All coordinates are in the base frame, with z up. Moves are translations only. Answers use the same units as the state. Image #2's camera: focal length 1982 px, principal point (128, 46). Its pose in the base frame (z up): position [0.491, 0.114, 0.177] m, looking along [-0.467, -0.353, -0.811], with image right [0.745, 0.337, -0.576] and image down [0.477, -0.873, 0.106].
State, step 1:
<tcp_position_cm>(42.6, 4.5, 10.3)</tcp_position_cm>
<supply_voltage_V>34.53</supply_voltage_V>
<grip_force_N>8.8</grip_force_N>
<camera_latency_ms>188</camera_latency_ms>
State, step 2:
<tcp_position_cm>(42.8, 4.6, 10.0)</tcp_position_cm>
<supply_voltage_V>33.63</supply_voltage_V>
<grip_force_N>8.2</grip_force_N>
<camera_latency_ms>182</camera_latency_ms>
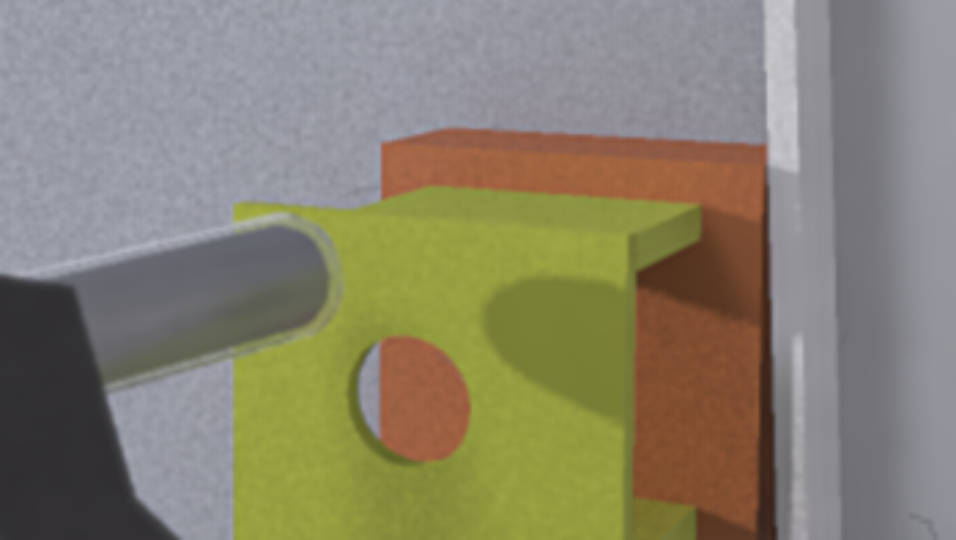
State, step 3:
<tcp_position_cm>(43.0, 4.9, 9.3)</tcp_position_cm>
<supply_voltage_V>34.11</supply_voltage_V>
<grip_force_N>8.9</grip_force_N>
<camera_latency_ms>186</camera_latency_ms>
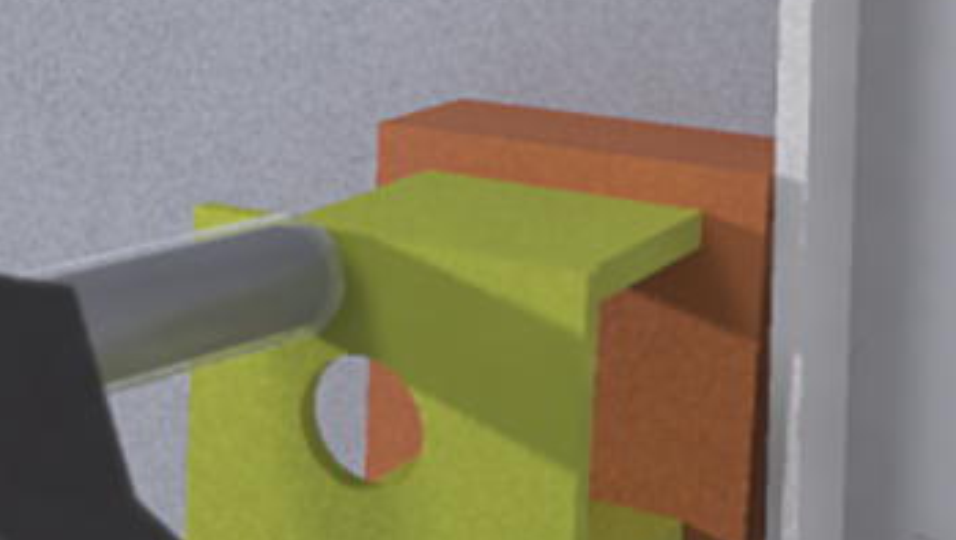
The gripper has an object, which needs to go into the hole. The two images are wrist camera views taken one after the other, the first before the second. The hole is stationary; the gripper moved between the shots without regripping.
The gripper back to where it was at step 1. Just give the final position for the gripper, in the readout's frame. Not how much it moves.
(42.6, 4.5, 10.3)

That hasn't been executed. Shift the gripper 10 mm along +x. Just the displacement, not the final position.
(1.0, 0.0, 0.0)
